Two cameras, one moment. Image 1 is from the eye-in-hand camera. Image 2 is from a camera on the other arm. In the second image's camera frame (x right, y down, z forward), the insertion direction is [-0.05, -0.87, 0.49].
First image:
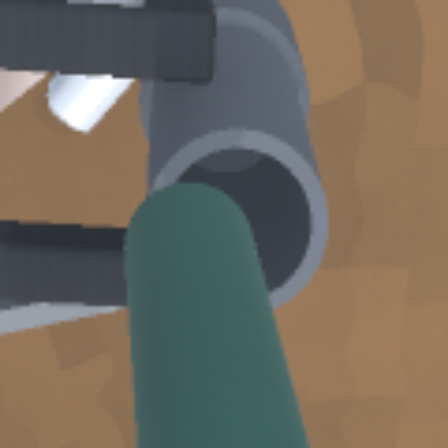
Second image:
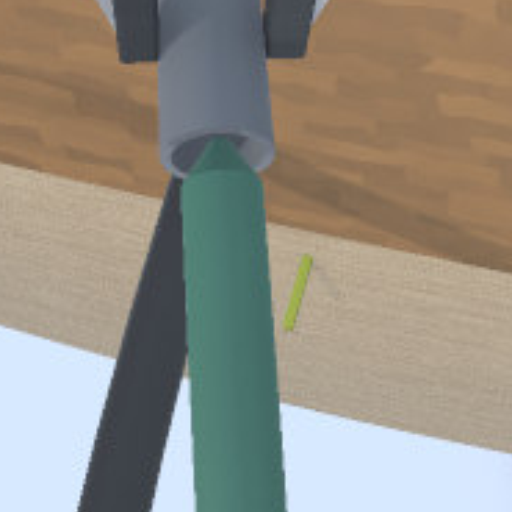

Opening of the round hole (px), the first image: [237, 227]
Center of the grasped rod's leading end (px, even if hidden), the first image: [184, 223]
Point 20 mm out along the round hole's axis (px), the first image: [245, 304]
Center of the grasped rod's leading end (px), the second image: [219, 141]
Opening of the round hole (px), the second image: [217, 156]
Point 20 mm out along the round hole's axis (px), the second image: [224, 274]
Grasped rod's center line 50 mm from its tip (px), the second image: [238, 471]
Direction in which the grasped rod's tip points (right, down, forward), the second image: [-0.05, -0.90, 0.44]
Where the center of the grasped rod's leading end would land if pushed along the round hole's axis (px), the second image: [219, 140]
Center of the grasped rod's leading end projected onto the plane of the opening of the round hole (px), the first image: [184, 222]
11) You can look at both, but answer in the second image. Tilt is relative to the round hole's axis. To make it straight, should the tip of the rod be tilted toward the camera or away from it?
The tip should be tilted 3° away from the camera.
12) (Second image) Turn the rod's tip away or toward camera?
away
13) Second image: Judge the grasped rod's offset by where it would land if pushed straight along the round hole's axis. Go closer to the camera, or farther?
Farther.
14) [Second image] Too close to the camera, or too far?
Too close.
